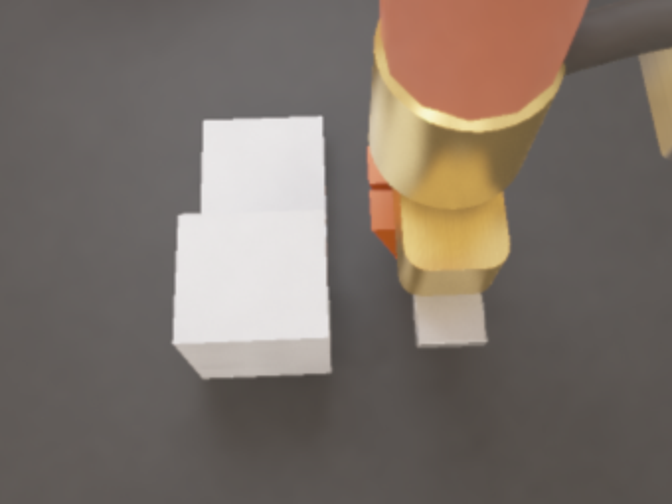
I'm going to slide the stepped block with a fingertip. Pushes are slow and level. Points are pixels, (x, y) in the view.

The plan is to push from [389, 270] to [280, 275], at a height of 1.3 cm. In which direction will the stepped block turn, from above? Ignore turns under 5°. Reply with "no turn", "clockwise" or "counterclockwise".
no turn

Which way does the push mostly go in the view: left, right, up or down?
left
